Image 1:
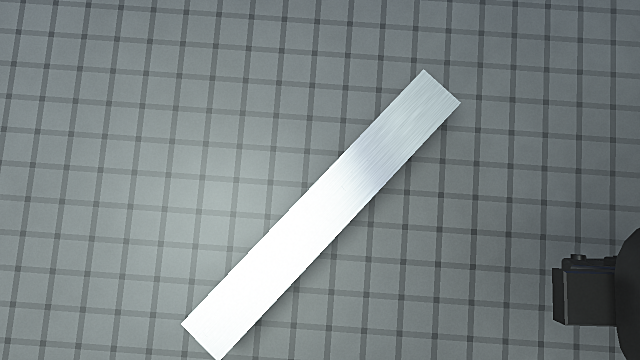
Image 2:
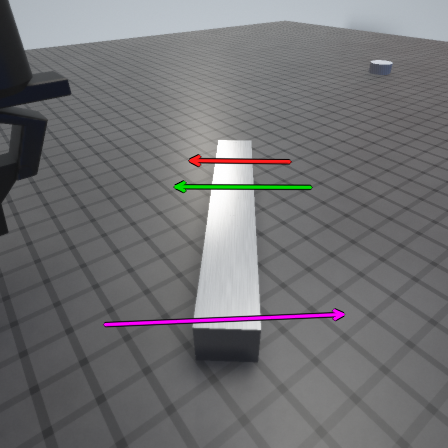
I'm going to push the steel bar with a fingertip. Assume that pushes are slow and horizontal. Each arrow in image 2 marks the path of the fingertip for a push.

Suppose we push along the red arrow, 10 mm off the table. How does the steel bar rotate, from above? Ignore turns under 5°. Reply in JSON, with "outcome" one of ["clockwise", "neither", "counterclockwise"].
{"outcome": "counterclockwise"}
